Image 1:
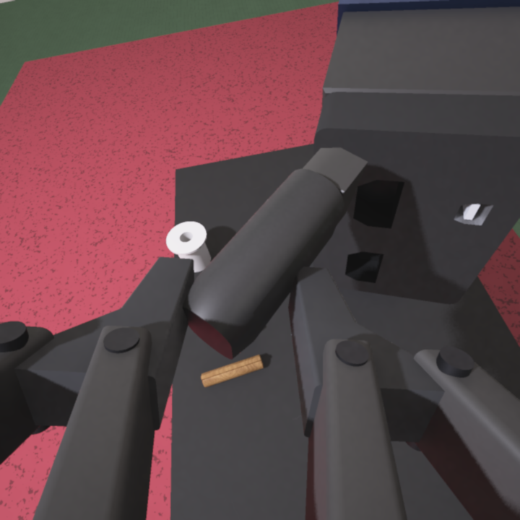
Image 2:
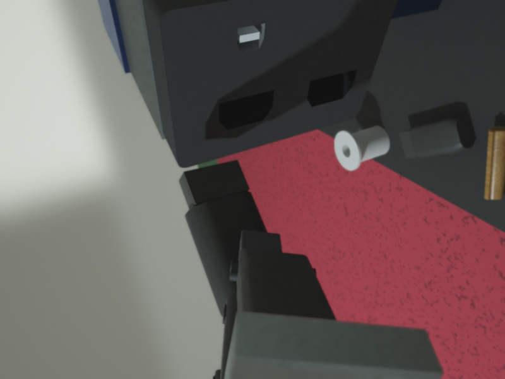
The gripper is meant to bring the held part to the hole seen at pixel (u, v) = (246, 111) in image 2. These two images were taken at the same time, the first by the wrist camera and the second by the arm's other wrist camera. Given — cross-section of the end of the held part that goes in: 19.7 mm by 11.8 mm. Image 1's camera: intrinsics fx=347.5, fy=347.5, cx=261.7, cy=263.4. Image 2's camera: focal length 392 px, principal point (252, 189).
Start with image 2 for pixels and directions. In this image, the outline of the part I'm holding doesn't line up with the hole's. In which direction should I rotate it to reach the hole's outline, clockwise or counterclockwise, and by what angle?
Counterclockwise, 11°.
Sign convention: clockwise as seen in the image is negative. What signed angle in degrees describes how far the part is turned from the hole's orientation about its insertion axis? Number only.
-11
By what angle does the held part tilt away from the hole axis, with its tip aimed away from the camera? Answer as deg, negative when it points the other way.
-20
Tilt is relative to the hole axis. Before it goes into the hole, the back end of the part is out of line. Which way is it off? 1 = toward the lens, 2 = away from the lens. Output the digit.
2
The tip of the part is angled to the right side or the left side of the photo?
It is angled to the right side.
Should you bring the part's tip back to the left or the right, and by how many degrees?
The left, 8°
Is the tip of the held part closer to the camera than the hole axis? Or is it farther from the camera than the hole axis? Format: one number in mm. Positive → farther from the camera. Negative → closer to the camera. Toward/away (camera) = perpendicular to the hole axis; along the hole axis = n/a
4
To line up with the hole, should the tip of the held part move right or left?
Right
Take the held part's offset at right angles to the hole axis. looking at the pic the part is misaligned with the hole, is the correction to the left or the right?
to the right
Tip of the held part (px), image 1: (335, 178)
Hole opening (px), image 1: (376, 205)
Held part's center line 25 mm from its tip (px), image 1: (281, 245)
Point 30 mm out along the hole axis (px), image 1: (368, 287)
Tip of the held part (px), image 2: (206, 172)
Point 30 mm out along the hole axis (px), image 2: (287, 171)
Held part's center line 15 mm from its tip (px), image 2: (222, 213)
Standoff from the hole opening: 11 mm
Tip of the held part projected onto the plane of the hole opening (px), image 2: (194, 150)
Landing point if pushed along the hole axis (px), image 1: (341, 150)
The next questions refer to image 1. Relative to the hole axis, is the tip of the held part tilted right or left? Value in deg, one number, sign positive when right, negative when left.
22
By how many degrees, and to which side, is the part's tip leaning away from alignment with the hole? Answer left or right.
22 degrees, right
